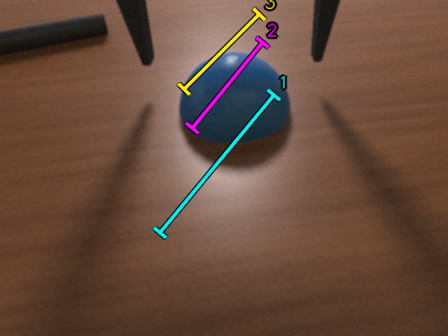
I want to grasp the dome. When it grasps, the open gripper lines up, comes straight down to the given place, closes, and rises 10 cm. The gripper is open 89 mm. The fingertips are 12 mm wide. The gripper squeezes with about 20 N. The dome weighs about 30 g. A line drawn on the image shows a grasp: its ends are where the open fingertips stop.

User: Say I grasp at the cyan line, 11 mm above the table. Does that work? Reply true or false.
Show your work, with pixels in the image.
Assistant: Open fingertips: (160, 232) and (273, 95)
Way in: a finger hits the dome at (265, 71).
Answer: false
